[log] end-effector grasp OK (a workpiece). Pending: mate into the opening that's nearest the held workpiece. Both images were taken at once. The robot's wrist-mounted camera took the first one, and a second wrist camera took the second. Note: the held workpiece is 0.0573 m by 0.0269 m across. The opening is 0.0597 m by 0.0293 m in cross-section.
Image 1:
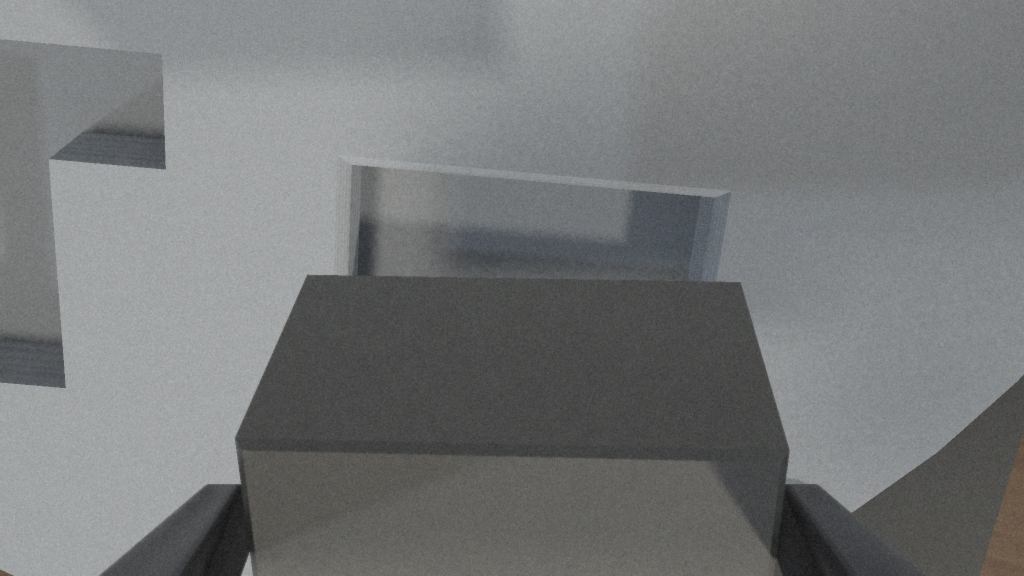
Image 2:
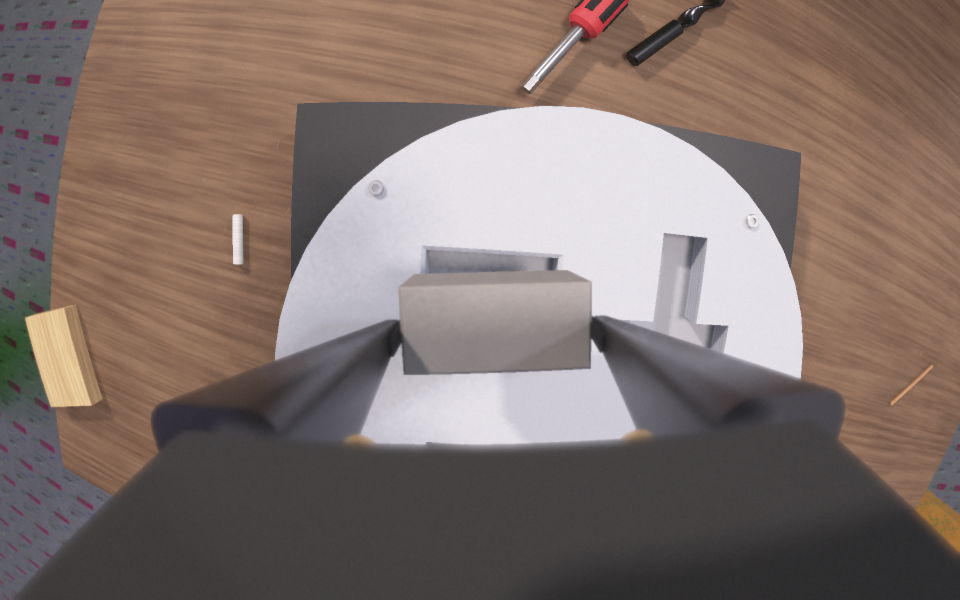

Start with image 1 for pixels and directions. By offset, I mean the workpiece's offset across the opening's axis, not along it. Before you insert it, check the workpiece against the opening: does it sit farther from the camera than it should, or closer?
Closer
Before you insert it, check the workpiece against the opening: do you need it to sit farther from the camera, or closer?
Farther
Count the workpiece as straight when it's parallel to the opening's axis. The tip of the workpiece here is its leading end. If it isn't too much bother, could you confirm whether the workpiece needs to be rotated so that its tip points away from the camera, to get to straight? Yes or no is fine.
Yes
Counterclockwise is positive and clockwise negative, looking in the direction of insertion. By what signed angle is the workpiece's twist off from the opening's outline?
+5°
